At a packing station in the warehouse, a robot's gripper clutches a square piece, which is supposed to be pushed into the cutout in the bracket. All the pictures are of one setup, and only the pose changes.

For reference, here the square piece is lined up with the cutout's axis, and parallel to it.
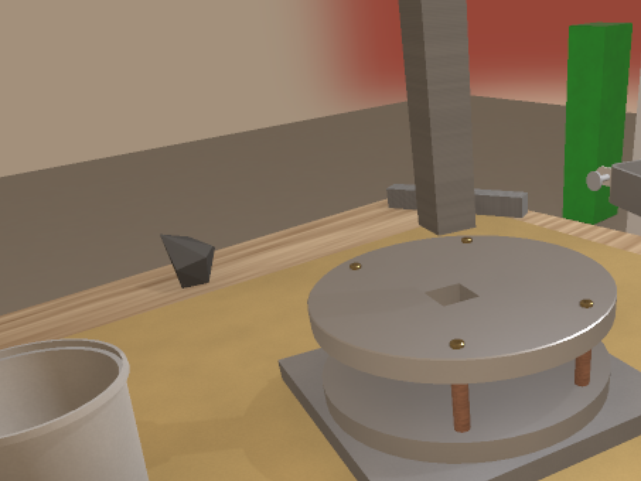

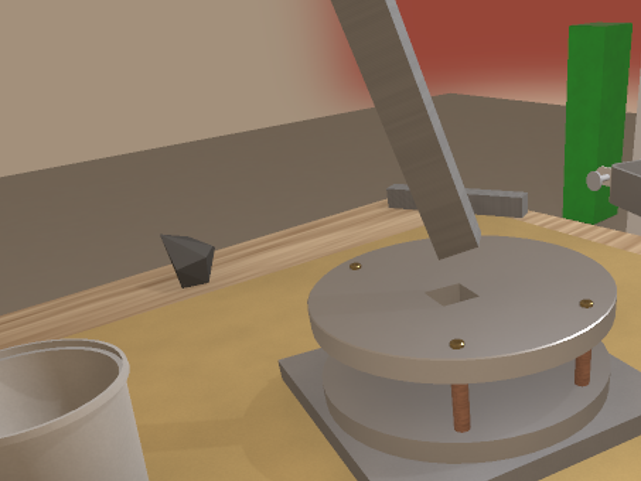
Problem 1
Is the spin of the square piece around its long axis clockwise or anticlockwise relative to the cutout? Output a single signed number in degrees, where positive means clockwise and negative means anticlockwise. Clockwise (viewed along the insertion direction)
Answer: 35
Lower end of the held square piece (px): [460, 246]
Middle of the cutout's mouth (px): [451, 294]
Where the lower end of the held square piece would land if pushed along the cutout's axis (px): [463, 295]

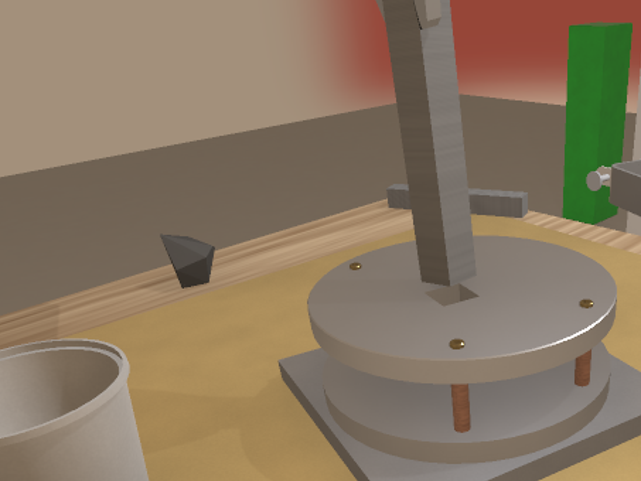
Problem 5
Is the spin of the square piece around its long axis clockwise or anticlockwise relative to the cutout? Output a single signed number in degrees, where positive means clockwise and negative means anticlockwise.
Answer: -19
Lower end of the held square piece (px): [449, 278]
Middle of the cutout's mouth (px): [451, 294]
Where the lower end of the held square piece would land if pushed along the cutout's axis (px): [449, 288]

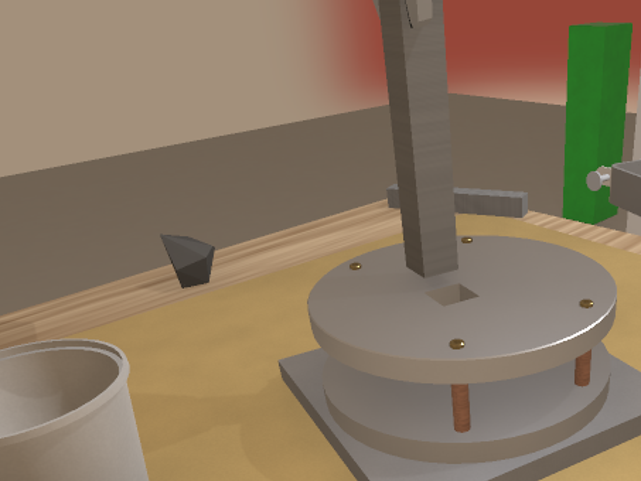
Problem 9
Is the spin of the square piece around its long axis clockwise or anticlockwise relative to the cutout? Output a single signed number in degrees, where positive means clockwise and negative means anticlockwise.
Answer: -1
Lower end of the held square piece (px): [432, 268]
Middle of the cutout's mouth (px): [451, 294]
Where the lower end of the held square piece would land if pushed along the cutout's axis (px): [433, 280]
